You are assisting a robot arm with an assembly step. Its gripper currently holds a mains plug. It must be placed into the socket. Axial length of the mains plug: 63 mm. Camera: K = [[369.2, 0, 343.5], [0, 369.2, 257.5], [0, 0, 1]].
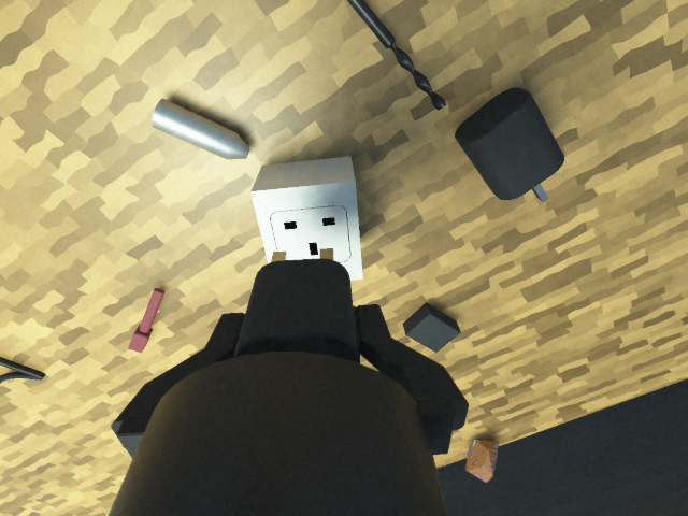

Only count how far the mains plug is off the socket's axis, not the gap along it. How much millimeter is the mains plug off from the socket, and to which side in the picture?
2.1 mm to the left

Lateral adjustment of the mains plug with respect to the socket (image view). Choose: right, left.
Right

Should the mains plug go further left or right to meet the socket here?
right

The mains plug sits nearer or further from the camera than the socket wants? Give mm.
Nearer, 4.5 mm.

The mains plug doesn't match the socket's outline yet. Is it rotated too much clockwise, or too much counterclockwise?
It's rotated too much clockwise.

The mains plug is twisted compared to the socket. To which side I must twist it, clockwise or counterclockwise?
Counterclockwise

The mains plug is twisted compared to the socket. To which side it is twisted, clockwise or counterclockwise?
Clockwise
